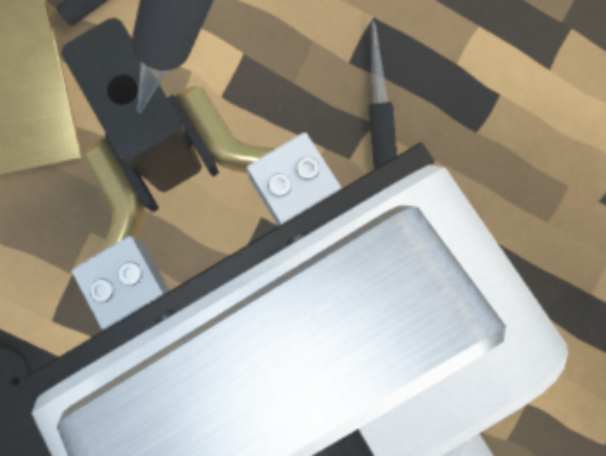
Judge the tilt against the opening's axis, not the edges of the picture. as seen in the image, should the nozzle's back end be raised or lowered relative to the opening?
it should be lowered.
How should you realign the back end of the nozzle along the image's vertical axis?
Tilt it down
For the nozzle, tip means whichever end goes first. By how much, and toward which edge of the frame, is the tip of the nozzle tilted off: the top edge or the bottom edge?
4° toward the bottom edge
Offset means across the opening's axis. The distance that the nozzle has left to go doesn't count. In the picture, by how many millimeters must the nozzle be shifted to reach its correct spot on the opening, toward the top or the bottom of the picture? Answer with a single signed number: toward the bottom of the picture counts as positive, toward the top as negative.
-5 mm
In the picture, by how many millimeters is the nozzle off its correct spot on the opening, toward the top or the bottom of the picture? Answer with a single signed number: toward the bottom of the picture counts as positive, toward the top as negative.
+5 mm
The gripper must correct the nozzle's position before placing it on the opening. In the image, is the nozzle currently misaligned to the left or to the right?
To the right
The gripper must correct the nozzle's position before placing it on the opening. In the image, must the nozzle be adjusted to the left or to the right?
To the left
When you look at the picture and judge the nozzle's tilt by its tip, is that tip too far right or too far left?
The tip is too far left.
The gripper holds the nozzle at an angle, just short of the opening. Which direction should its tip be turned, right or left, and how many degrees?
Right, 16 degrees
